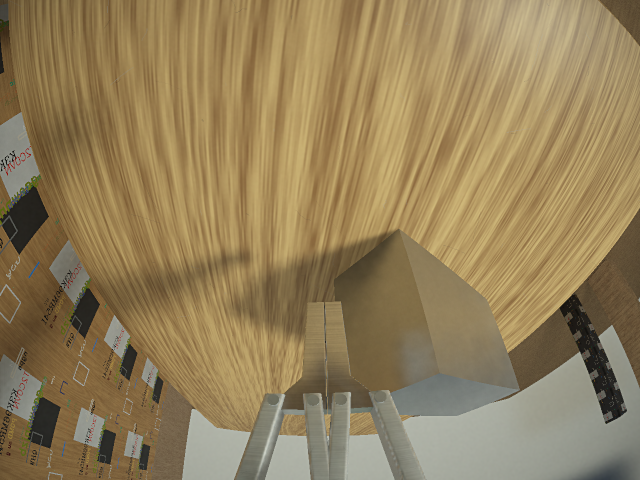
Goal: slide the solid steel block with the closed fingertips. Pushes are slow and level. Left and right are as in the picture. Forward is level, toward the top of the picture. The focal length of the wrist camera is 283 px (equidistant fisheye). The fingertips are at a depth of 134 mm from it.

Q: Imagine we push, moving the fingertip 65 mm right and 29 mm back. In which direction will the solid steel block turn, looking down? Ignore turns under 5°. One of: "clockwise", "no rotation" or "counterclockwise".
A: clockwise

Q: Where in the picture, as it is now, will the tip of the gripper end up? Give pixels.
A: (431, 329)

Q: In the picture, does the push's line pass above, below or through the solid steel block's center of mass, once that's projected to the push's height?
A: Above it
